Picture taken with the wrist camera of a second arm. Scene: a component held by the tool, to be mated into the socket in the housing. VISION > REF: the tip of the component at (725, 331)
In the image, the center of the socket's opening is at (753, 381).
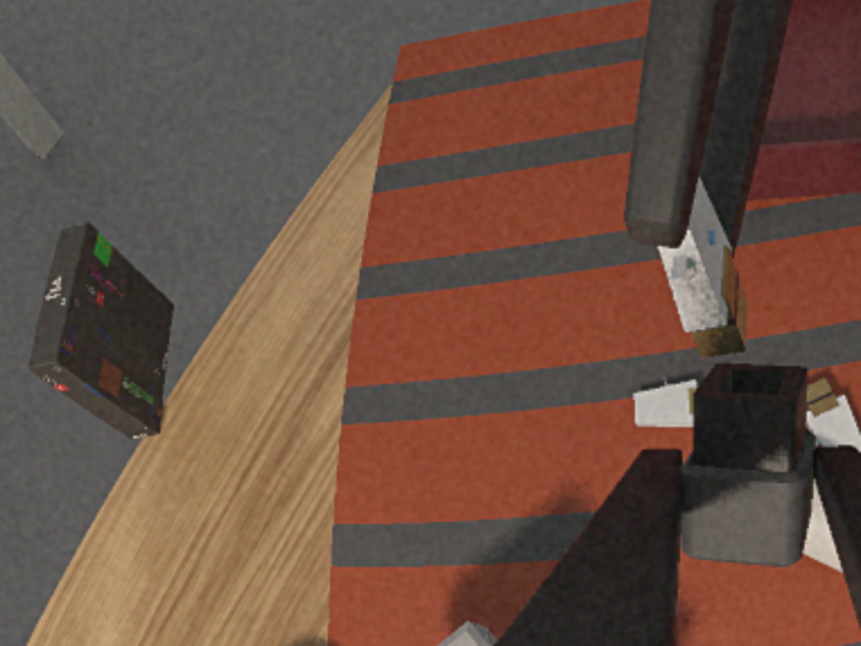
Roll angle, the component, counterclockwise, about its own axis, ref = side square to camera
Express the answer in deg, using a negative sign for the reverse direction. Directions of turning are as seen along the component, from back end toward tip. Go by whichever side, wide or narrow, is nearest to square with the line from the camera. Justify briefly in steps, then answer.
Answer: Across its tip, its midline runs from (705, 334) to (746, 327)
Square to the camera, that would run from (705, 338) to (745, 323)
So it's rolled about 17° clockwise
So: -17

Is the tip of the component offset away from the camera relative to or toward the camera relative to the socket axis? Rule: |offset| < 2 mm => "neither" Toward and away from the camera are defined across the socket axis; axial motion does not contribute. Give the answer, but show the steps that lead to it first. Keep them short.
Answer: Tip at (725, 331), socket at (753, 381)
Gap along the axis ≈ 5.5 mm
Pushed straight in, it lands at (725, 367)
Its miss has a component of 13.3 px away from the camera
Scale that way ≈ 1.96 px/mm
Offset = 13.3 / 1.96 = 6.8 mm
So: away

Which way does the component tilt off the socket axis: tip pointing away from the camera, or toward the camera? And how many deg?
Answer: 31° away

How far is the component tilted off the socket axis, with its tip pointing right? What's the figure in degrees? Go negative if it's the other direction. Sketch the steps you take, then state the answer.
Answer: Tip at (725, 331)
10 mm back along its center line: (706, 281)
If it were straight, that would be at (726, 263)
The difference has a component of 18.5 px left
At about 7.14 px/mm, that's 18.5 / 7.14 = 2.6 mm
Its back end leans asin(2.6 / 10) = 15° that way, so its tip points right
So: +15

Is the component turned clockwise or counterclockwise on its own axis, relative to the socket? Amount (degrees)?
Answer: 4° counterclockwise
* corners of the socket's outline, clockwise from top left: (732, 368), (786, 371), (777, 394), (717, 391)
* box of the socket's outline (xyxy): [717, 368, 786, 394]
